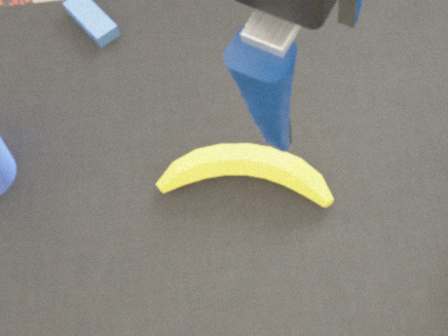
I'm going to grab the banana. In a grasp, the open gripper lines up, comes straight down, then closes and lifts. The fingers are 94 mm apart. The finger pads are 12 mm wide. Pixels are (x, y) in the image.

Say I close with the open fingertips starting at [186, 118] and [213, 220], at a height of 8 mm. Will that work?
Yes
